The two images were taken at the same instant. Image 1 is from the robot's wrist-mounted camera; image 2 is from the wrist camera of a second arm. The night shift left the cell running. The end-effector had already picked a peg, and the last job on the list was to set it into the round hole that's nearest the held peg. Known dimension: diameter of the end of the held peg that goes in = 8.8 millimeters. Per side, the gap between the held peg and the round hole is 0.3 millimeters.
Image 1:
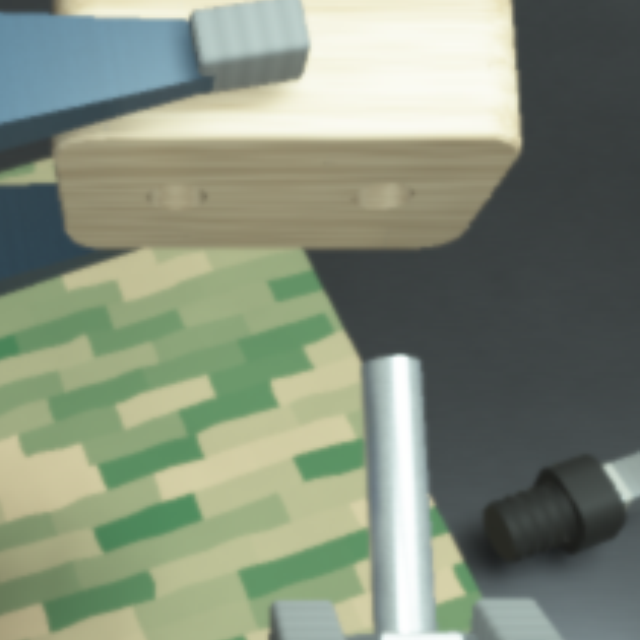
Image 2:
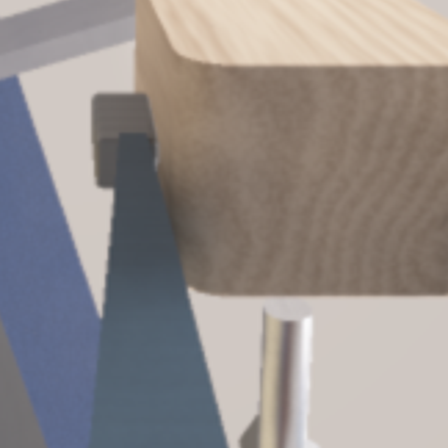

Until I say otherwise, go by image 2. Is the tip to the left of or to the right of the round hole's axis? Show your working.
Tip at x=288, y=308, round hole at x=260, y=152
Gap along the axis ≈ 29.2 mm
Pushed straight in, it lands at x=296, y=155
Its miss has a component of 36.3 px to the right
Scale that way ≈ 5.89 px/mm
Offset = 36.3 / 5.89 = 6.2 mm
Answer: Right
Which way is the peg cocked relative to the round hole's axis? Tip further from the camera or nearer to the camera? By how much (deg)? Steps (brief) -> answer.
Tip at x=288, y=308
20 mm back along its center line: x=283, y=406
If it were straight, that would be at x=282, y=406
The difference has a component of 0.6 px further from the camera
At about 3.22 px/mm, that's 0.6 / 3.22 = 0.2 mm
Its back end leans asin(0.2 / 20) = 1° that way, so its tip points nearer to the camera
Answer: 1 deg nearer
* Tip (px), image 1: x=390, y=365
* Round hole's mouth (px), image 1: x=383, y=196
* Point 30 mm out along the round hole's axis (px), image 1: x=391, y=381
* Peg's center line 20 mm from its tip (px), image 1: x=397, y=499
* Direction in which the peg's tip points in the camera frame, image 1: [-0.01, -0.98, 0.18]
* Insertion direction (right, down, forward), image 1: [-0.01, -0.99, 0.17]
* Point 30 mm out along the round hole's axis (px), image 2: x=253, y=308
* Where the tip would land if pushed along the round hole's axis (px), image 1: x=381, y=179
